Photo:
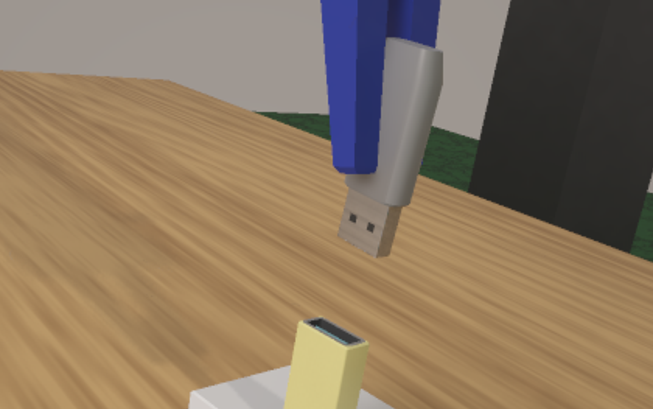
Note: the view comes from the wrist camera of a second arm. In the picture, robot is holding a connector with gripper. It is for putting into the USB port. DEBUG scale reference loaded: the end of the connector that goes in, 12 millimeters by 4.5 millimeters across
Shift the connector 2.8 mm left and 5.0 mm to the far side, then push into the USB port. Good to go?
No. That move goes the wrong way. Tilt the connector's top 3.5 degrees left and 3.2 degrees to the far side, pivoting on its tip. Shift the connector 2.8 mm left and 5.0 mm to the near side. Then push it straight in.
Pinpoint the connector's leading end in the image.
(362, 246)
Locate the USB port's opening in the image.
(333, 331)
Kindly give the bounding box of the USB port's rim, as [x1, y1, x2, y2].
[306, 318, 362, 344]
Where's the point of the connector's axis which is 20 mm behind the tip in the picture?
(385, 158)
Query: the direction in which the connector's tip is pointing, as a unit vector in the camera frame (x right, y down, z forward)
[-0.18, 0.92, 0.34]
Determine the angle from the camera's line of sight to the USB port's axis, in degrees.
67.4
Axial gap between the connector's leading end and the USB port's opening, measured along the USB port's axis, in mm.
18.7 mm
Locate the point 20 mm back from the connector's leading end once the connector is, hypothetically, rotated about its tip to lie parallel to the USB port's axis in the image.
(379, 156)
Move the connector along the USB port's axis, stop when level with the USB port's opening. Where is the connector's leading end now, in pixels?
(347, 325)
